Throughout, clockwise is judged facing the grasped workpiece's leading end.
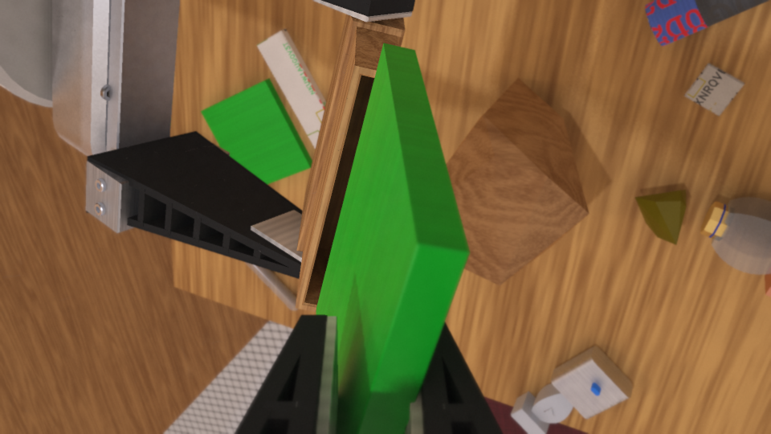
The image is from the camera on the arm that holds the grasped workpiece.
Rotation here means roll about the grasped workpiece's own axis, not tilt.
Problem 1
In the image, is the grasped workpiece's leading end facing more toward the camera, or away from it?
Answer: Away
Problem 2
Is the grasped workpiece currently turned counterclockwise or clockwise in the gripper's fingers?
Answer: Counterclockwise
